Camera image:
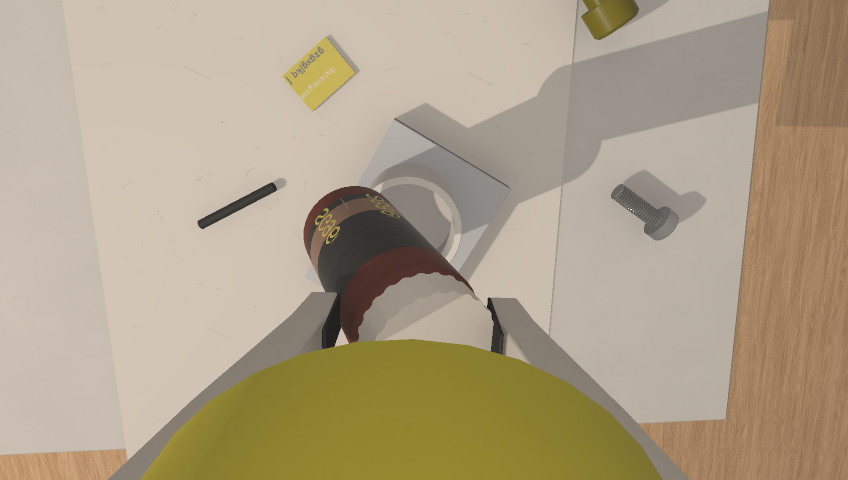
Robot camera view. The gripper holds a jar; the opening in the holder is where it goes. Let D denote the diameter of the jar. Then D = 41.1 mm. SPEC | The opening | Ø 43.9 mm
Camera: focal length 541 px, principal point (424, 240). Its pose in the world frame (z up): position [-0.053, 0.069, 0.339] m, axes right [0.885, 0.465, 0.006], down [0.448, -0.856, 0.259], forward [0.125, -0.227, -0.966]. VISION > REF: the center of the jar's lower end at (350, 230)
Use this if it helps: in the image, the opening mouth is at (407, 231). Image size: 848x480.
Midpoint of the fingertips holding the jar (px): (413, 313)
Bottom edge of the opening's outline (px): (407, 276)
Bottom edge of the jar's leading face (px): (350, 269)
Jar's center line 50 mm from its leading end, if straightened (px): (332, 265)
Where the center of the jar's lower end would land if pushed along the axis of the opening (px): (355, 221)

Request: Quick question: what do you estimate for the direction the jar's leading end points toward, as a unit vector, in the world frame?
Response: [-0.39, -0.04, -0.92]

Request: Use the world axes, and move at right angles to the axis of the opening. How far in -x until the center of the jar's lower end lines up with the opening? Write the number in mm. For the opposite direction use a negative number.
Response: -23.4

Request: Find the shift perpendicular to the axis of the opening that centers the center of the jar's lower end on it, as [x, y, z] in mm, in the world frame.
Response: [23.4, 7.1, 0.0]

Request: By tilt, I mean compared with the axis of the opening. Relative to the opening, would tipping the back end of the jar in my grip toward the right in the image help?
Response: No

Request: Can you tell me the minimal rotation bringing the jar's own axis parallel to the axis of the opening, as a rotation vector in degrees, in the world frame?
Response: [2, -23, 0]

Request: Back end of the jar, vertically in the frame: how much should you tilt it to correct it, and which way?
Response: 8°, up

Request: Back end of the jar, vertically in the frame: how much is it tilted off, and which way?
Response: 8°, down

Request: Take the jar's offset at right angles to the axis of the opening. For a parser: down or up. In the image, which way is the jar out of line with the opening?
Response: up

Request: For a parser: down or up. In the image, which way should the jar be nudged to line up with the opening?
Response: down
